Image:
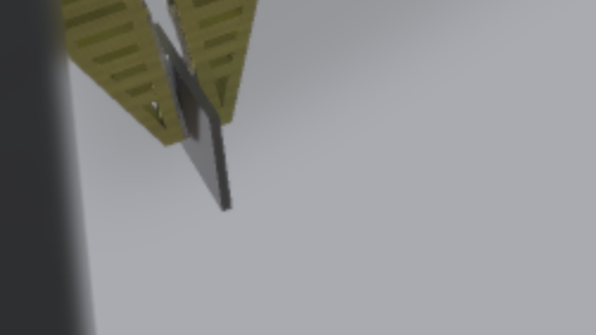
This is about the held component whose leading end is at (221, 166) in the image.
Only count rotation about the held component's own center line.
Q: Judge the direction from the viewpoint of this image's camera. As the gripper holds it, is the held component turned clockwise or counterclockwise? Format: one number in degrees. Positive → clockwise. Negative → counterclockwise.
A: 6

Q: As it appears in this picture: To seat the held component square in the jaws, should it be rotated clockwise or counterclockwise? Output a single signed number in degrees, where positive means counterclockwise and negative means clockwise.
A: 6

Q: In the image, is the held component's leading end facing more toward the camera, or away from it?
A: toward
